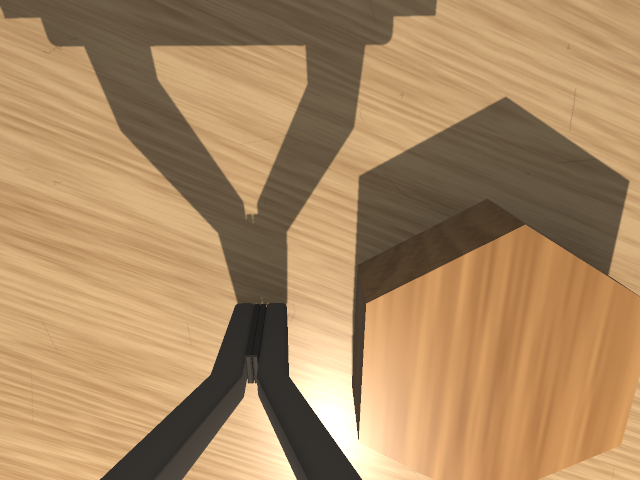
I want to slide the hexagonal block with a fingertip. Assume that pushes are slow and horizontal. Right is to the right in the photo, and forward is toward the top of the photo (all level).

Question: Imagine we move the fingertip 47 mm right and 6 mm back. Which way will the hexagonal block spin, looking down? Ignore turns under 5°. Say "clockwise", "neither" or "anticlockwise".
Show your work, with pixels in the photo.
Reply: The push goes from (261, 316) to (411, 331).
In the photo, it goes mostly right.
The center of mass is at (484, 351). Projected to the push's height, it's at (476, 339).
The push's line passes through the center of mass.
Pushing right, through the center of mass, slides it with almost no turn.
Answer: neither

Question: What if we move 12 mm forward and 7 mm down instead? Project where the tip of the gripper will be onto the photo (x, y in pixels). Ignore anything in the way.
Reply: (262, 272)

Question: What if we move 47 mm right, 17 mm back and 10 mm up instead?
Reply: (416, 383)

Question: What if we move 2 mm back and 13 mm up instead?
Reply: (256, 344)
